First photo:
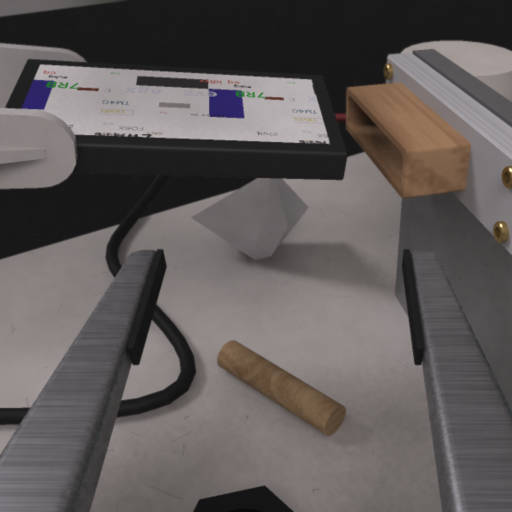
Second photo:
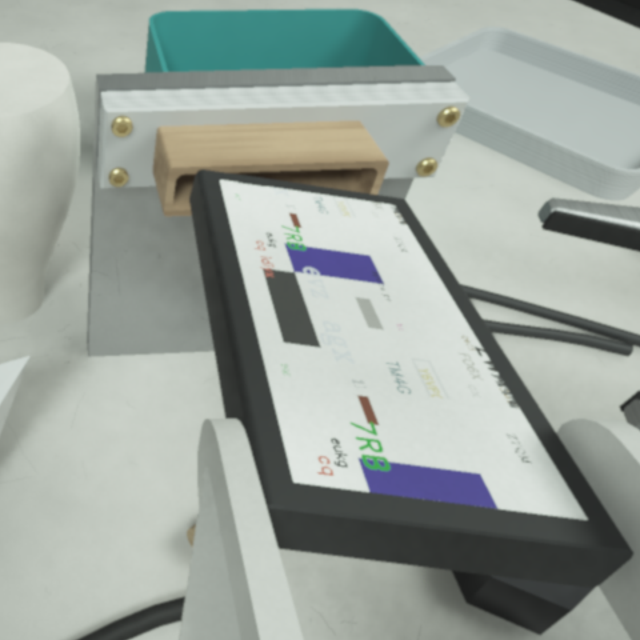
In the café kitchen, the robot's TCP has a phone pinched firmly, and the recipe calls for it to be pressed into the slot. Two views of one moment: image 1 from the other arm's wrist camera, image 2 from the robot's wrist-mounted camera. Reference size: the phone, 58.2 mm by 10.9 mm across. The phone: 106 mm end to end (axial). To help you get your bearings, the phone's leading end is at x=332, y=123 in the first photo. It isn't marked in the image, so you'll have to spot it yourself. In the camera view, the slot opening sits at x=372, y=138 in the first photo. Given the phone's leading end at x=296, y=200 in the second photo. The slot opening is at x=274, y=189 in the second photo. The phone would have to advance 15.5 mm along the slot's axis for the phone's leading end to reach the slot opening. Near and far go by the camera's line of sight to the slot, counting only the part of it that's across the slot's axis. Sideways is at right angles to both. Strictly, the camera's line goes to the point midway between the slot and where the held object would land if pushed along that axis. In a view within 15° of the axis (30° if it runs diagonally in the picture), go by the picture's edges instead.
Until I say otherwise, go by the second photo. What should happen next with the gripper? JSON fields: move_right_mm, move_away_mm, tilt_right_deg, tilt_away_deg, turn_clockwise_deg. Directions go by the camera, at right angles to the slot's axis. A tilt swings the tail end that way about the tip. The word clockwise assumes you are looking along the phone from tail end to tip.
{"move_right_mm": -4.1, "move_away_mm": 6.0, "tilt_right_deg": 2, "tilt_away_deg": 9, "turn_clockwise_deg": -7}
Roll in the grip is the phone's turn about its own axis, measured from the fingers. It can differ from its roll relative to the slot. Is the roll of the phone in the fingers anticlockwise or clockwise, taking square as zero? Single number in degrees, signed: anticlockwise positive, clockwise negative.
-8
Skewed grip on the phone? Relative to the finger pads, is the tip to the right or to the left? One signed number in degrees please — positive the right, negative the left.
3
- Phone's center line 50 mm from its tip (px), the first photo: x=188, y=117
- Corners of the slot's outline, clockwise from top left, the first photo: x=348, y=94, x=403, y=155, x=400, y=190, x=347, y=124
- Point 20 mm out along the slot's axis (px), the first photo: x=319, y=144
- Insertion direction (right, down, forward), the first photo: [0.96, -0.15, 0.23]
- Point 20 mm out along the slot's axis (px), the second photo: x=294, y=231
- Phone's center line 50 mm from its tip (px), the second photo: x=344, y=318
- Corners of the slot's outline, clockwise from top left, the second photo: x=176, y=174, x=380, y=167, x=366, y=203, x=171, y=210
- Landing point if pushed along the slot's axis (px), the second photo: x=280, y=168
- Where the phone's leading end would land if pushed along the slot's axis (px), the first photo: x=373, y=119
